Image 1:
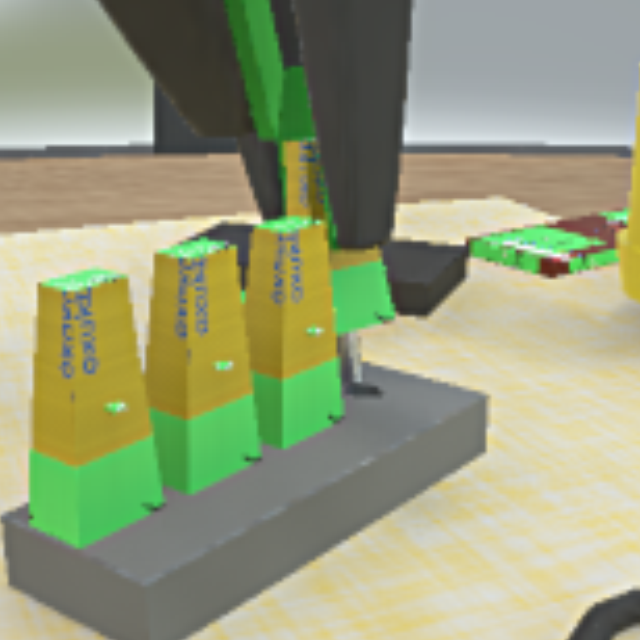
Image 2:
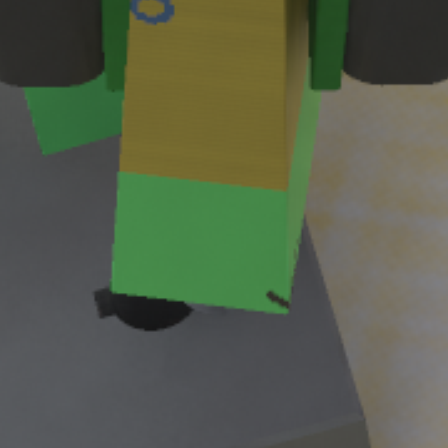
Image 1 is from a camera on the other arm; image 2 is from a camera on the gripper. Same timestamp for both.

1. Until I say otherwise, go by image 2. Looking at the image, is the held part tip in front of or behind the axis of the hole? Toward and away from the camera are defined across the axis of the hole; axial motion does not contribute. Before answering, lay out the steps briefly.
Image 2: tip at (216, 280), hole at (155, 288)
Image 1: tip at (347, 380), hole at (362, 390)
Let g be the gap along the axis, d the offset away from image 2's camera, and s the offset to the right in image 2
s ≈ 4.3 mm
In image 2 it looks -0.9 mm out along the axis: 0.52 g + 0.85 d - 0.03 s = -0.9
In image 1 it looks 1.8 mm out along the axis: 0.94 g - 0.3 d + 0.19 s = 1.8
Solving: g = 0.6 mm, d = -1.3 mm
So: In front
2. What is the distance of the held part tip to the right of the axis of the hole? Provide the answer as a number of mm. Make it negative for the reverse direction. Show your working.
Tip at (216, 280), hole at (155, 288)
Gap along the axis ≈ 0.6 mm
Pushed straight in, it lands at (217, 284)
Its miss has a component of 60.6 px to the right
Scale that way ≈ 14.25 px/mm
Offset = 60.6 / 14.25 = 4.3 mm
So: 4.3
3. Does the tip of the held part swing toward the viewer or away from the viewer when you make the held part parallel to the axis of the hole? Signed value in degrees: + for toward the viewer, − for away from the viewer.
0
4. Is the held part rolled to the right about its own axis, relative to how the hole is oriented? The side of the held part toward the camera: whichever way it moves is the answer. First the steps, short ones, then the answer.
Across its tip, its midline runs from (167, 274) to (265, 286)
Matched to the hole, that would run from (168, 289) to (264, 271)
So it's rolled about 21° to the left
So: No
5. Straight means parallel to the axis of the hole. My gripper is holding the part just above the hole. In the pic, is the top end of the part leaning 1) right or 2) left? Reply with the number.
1
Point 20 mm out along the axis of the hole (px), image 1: (366, 286)
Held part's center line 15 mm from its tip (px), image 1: (338, 302)
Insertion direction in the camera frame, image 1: [-0.05, 0.95, 0.32]
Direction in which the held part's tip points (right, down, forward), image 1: [0.10, 0.97, 0.24]
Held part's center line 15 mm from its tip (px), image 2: (219, 151)
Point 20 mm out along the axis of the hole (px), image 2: (97, 128)
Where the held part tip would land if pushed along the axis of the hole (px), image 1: (347, 383)
